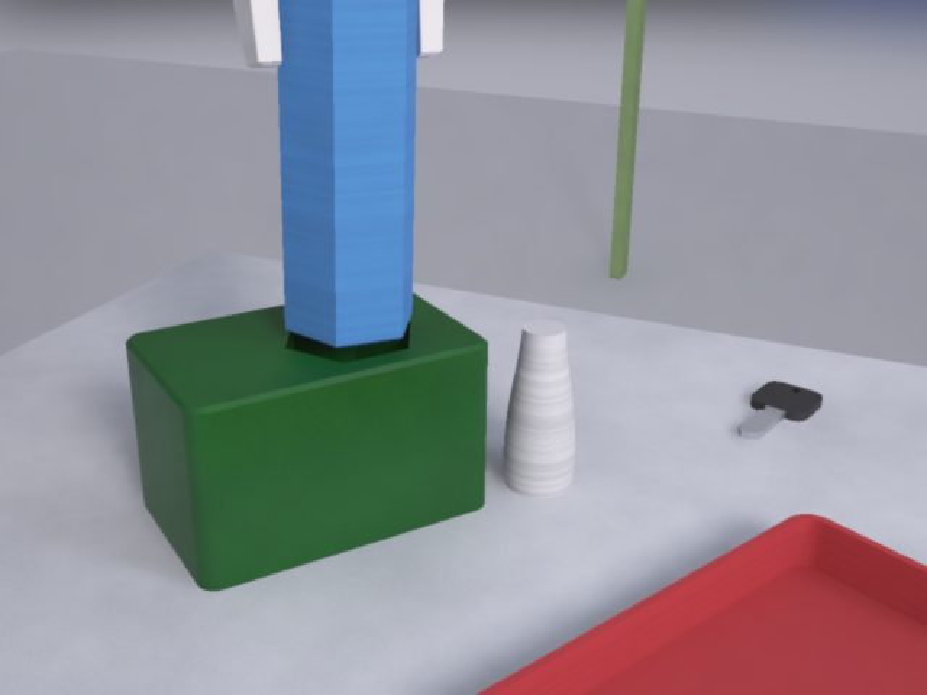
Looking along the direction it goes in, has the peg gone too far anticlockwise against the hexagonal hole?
No
